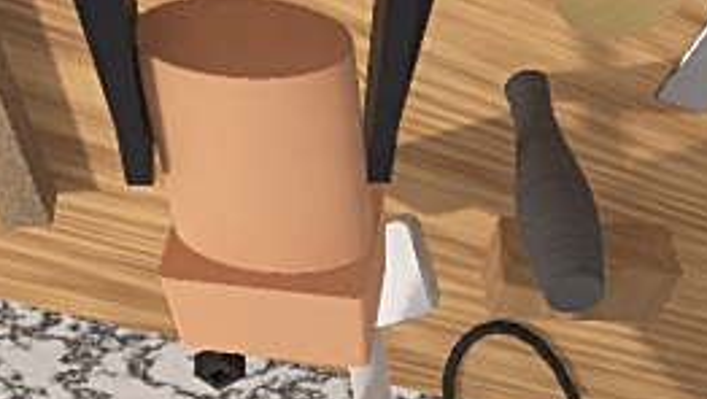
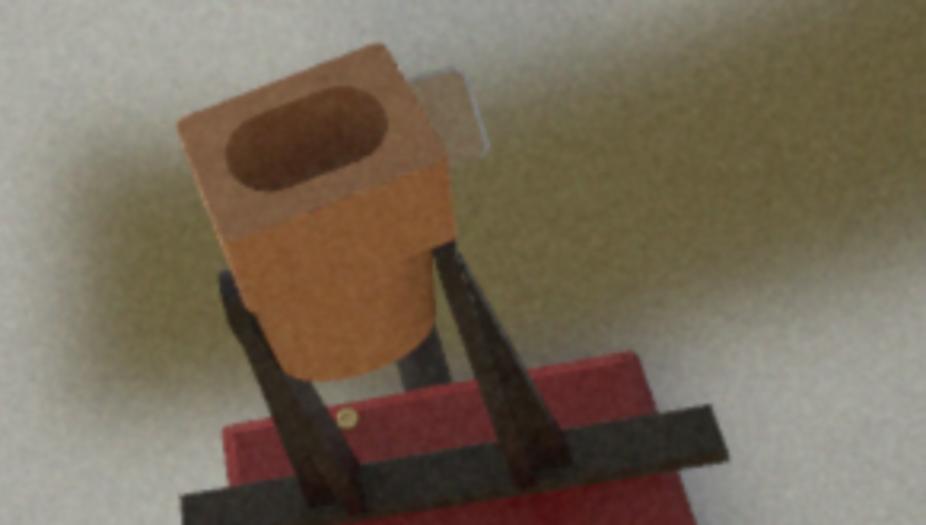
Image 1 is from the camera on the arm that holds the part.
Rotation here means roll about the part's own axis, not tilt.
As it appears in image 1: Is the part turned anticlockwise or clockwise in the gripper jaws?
clockwise
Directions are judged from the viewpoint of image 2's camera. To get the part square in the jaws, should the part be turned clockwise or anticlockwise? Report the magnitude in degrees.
clockwise, 13 deg
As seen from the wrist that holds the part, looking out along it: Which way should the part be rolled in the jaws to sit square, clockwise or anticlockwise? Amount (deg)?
anticlockwise, 13 deg
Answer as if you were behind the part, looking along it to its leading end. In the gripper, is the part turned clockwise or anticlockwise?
clockwise
